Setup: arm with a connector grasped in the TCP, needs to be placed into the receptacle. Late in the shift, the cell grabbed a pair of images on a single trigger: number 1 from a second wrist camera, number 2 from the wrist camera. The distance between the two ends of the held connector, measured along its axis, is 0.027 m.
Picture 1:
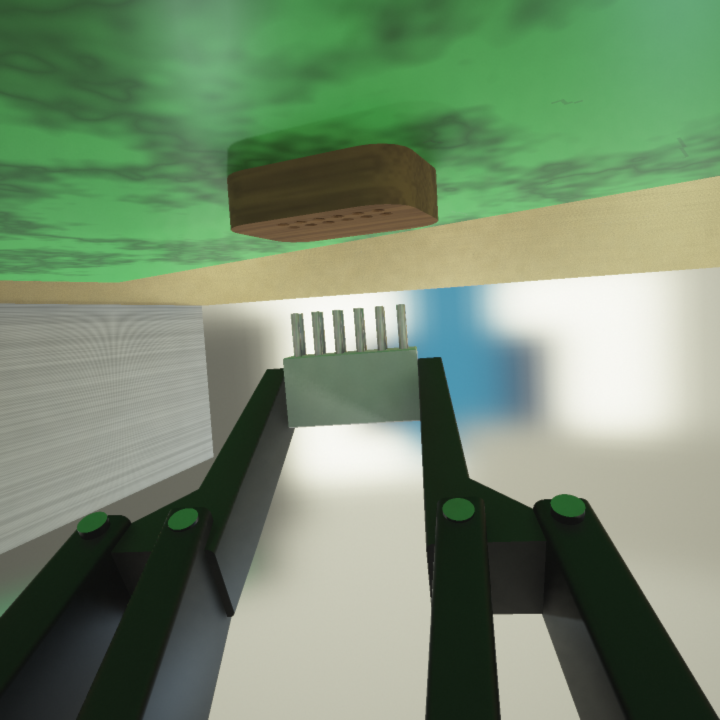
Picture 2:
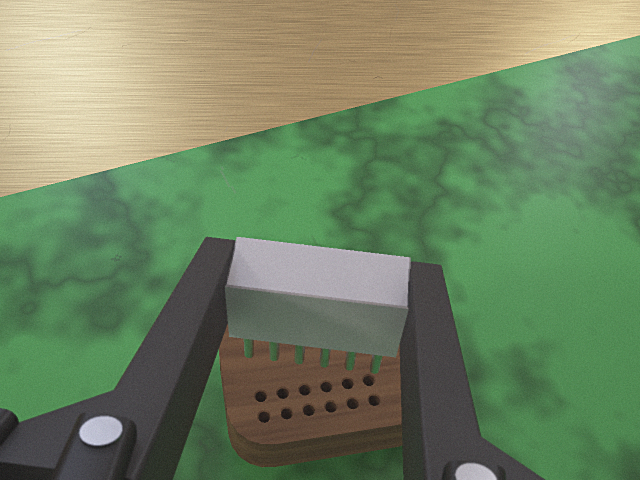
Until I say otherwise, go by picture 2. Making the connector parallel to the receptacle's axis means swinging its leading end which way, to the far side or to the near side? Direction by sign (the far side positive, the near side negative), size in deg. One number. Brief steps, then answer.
Leading end at (313, 350)
20 mm back along its center line: (318, 294)
If it were straight, that would be at (320, 294)
The difference has a component of 0.8 px to the near side
At about 4.48 px/mm, that's 0.8 / 4.48 = 0.2 mm
Its rear end leans asin(0.2 / 20) = 1° that way, so its leading end points to the far side
Final answer: -1

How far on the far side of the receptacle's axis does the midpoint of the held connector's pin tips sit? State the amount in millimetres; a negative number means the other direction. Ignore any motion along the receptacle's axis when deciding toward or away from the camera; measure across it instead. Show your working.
Picture 2: leading end at (313, 350), receptacle at (317, 398)
Picture 1: leading end at (348, 309), receptacle at (333, 219)
Let g be the gap along the axis, d the offset away from picture 2's camera, and s the offset to the right in picture 2
s ≈ -2.5 mm
In picture 2 it looks 9.2 mm out along the axis: 0.46 g + 0.89 d + 0.01 s = 9.2
In picture 1 it looks 21.1 mm out along the axis: 0.98 g + 0.18 d + 0.03 s = 21.1
Solving: g = 21.8 mm, d = -0.9 mm
Final answer: -0.9

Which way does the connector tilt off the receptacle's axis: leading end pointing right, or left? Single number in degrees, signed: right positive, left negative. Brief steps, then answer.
Leading end at (313, 350)
20 mm back along its center line: (318, 294)
If it were straight, that would be at (320, 294)
The difference has a component of 2.6 px left
At about 5.49 px/mm, that's 2.6 / 5.49 = 0.5 mm
Its rear end leans asin(0.5 / 20) = 1° that way, so its leading end points right
Final answer: 1

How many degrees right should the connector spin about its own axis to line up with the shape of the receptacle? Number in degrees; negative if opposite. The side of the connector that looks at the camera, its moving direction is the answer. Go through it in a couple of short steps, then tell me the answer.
Across its leading end, its midline runs from (251, 343) to (375, 358)
Matched to the receptacle, that would run from (251, 359) to (373, 341)
So it's rolled about 18° left
Final answer: 18

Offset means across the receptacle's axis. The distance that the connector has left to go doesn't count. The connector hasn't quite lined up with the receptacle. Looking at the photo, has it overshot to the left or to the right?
It has overshot to the left.

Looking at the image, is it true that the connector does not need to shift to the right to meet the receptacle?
No
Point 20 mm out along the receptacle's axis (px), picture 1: (338, 302)
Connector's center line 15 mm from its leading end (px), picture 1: (353, 370)
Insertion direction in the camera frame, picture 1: [-0.06, -1.00, -0.07]
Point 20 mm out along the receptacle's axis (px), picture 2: (324, 352)
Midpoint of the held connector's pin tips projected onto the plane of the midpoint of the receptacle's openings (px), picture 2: (306, 400)
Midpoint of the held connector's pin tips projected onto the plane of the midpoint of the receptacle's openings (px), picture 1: (342, 217)
